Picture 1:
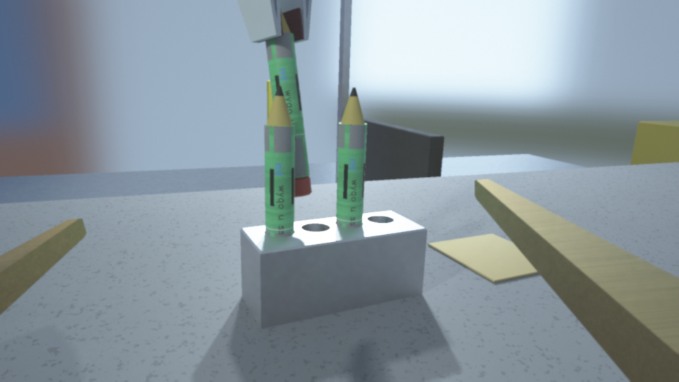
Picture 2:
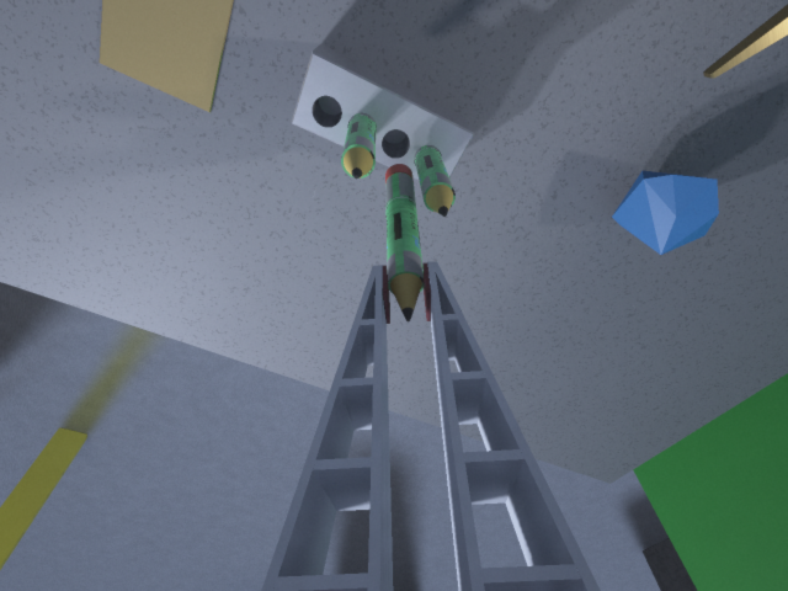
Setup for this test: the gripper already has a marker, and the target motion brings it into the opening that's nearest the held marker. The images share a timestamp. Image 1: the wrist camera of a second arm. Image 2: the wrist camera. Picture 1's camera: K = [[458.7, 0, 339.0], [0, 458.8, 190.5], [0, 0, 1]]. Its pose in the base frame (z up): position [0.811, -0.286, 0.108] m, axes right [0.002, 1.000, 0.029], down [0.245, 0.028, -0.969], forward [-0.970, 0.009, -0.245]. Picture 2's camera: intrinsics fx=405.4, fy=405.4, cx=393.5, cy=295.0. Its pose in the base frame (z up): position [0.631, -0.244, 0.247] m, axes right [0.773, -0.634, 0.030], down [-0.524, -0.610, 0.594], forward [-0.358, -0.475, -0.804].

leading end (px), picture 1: [298, 195]
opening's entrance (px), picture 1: [315, 227]
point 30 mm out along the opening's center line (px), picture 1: [316, 167]
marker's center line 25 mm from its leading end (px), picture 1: [292, 144]
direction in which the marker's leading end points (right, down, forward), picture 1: [0.11, 0.99, 0.13]
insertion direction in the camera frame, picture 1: [-0.03, 0.97, 0.24]
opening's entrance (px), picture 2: [395, 144]
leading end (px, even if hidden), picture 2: [399, 175]
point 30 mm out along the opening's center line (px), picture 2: [398, 163]
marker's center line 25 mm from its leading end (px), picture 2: [400, 204]
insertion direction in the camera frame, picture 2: [-0.03, -0.59, 0.80]
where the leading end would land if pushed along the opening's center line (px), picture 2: [397, 165]
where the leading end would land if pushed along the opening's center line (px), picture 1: [298, 223]
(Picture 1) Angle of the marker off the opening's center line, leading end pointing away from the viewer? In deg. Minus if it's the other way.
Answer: -7.3
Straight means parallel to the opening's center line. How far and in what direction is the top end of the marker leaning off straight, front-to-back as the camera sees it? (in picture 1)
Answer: 7.3° away from the camera
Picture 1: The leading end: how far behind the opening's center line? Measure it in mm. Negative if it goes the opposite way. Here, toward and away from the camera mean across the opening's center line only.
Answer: 7
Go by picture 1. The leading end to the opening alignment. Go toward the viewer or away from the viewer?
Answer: toward
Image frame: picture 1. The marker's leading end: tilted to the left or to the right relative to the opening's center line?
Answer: right
